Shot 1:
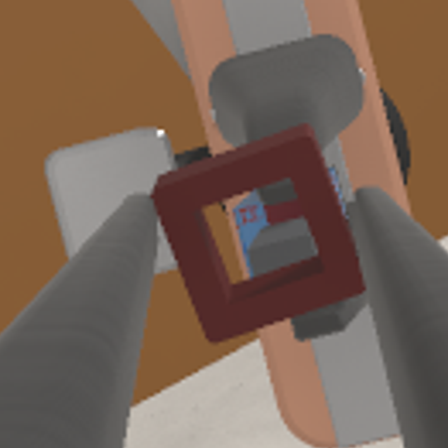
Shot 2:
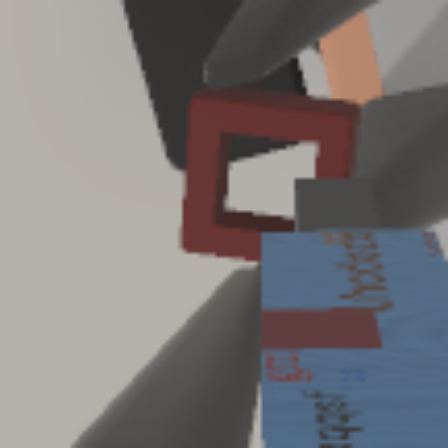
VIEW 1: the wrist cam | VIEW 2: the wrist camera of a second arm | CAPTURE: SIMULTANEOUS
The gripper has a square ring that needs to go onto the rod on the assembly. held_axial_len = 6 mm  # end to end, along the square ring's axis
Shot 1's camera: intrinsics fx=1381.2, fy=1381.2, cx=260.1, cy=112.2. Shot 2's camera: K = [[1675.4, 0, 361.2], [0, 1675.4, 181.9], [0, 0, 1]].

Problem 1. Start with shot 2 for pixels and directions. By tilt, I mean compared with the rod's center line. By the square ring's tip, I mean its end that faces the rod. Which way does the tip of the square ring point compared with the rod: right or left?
Left
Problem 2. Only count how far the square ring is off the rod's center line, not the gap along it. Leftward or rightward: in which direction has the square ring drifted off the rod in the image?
Leftward
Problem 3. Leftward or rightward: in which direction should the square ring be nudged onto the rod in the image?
Rightward
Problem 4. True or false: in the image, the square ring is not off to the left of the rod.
False
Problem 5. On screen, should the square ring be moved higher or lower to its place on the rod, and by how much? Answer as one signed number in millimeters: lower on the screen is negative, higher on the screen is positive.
-1 mm
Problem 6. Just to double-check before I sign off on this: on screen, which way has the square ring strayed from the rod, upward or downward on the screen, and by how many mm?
Upward, 1 mm
